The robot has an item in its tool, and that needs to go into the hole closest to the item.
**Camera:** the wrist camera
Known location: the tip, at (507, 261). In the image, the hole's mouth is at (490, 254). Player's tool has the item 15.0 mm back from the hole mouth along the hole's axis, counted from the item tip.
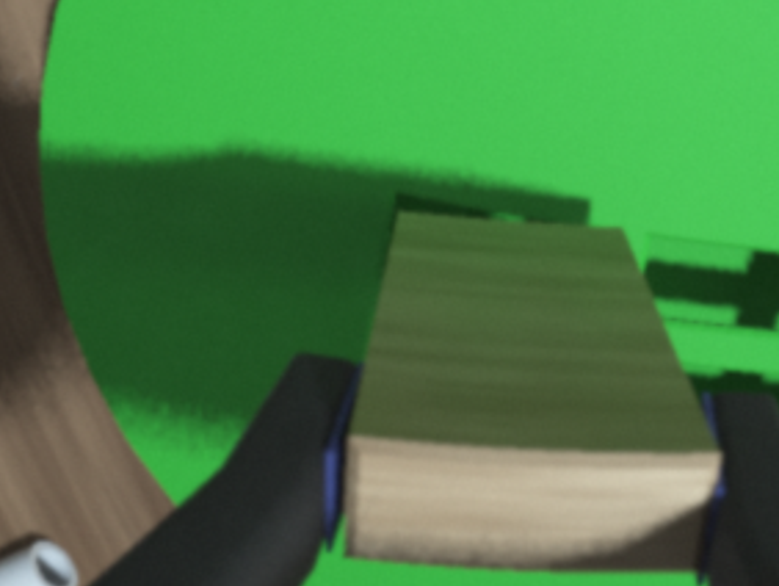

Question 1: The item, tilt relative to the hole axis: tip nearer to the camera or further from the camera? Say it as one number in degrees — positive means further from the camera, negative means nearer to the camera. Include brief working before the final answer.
Tip at (507, 261)
50 mm back along its center line: (519, 395)
If it were straight, that would be at (480, 404)
The difference has a component of 15.2 px nearer to the camera
At about 7.07 px/mm, that's 15.2 / 7.07 = 2.1 mm
Its rear end leans asin(2.1 / 50) = 2° that way, so its tip points further from the camera
So: +2
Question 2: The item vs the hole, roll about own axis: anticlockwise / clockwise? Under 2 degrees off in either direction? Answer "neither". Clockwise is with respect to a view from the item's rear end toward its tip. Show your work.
Across its tip, its midline runs from (403, 253) to (610, 267)
Matched to the hole, that would run from (404, 245) to (609, 275)
So it's rolled about 5° anticlockwise
So: anticlockwise
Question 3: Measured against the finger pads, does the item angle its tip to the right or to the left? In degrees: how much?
5 degrees left
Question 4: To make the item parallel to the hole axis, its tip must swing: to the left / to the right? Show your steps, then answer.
Tip at (507, 261)
50 mm back along its center line: (519, 395)
If it were straight, that would be at (480, 404)
The difference has a component of 36.2 px to the right
At about 8.48 px/mm, that's 36.2 / 8.48 = 4.3 mm
Its rear end leans asin(4.3 / 50) = 5° that way, so its tip points to the left
So: right
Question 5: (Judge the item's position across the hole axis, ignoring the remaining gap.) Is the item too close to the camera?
Yes.
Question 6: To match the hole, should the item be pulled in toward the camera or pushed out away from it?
Pushed out
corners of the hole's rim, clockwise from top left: (394, 194), (601, 231), (585, 310), (381, 273)
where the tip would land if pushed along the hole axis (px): (513, 231)
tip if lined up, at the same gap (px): (482, 286)
